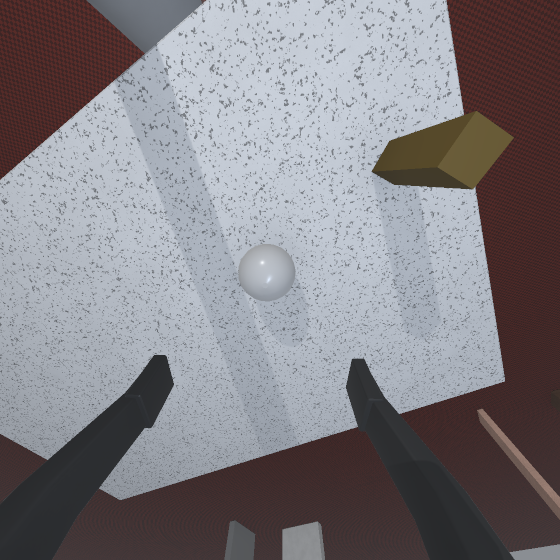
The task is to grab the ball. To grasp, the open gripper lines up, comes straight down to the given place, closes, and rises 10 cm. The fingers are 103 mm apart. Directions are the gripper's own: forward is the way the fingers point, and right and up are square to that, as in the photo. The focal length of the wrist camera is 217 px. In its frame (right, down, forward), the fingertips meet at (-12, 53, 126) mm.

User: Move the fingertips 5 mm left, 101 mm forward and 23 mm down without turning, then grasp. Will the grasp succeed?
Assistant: No.
